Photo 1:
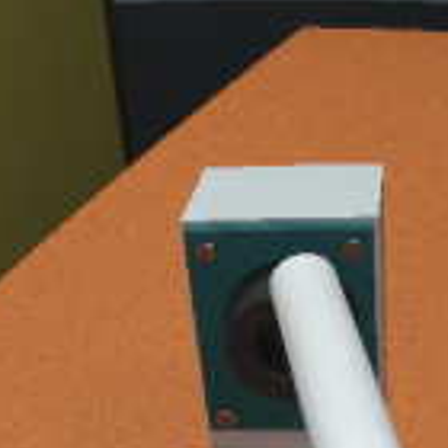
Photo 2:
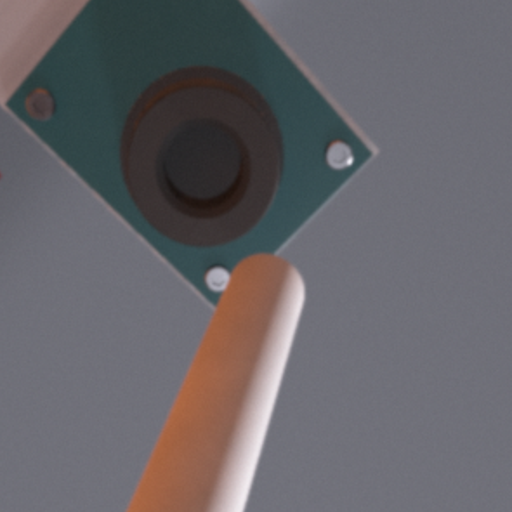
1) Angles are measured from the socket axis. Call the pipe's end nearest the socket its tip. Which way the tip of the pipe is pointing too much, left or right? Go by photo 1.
It points too much to the left.
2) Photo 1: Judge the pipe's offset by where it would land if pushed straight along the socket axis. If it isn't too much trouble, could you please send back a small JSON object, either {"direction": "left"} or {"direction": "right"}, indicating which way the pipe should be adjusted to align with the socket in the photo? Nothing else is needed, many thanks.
{"direction": "left"}
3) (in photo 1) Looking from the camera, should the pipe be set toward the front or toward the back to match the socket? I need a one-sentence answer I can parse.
It should be set toward the back.
